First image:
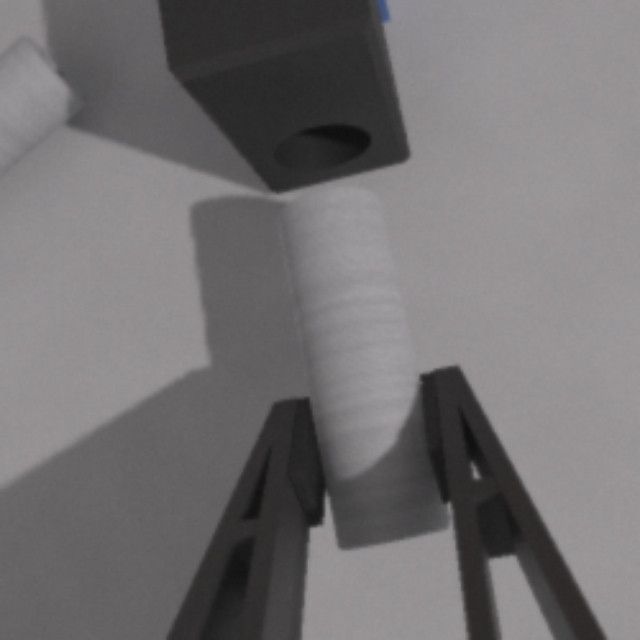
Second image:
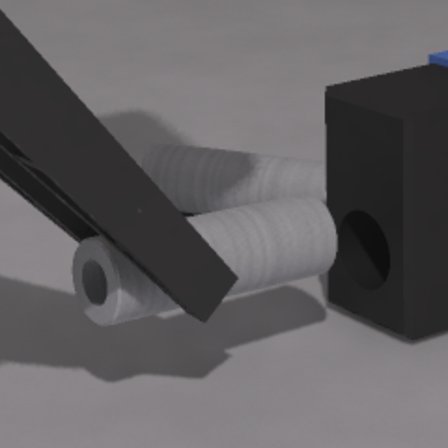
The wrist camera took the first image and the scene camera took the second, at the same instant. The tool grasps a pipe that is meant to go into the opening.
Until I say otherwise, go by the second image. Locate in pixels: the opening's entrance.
x=363, y=250

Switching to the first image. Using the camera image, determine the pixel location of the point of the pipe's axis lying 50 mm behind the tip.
x=390, y=514

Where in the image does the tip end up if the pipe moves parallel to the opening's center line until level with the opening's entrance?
x=313, y=133

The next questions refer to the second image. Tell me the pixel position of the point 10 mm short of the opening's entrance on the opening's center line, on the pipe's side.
x=327, y=260

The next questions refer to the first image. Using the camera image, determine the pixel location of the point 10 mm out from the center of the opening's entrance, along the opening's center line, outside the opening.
x=332, y=200

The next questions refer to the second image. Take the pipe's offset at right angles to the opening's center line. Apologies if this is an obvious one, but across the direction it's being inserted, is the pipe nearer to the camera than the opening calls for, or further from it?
nearer

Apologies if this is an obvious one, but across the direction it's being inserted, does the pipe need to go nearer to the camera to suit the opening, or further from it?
further

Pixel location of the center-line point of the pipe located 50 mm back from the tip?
x=110, y=278

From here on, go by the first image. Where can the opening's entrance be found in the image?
x=322, y=148

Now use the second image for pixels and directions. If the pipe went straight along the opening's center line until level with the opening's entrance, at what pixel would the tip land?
x=363, y=220

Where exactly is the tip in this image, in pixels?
x=310, y=234

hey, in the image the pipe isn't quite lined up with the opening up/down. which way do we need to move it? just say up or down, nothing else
down

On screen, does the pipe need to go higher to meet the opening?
No

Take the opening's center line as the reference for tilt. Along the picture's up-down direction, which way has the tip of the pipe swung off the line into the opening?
Downward

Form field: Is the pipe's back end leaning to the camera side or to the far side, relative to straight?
The back end leans 2° to the camera side.

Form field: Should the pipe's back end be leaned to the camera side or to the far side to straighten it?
The back end should be leaned 2° to the far side.

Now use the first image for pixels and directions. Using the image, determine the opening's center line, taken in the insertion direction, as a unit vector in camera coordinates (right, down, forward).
[-0.18, -0.96, 0.19]

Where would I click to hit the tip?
x=328, y=211

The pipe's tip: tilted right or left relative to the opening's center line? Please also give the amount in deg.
left, 1°

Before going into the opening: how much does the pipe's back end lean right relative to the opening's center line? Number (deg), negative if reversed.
1
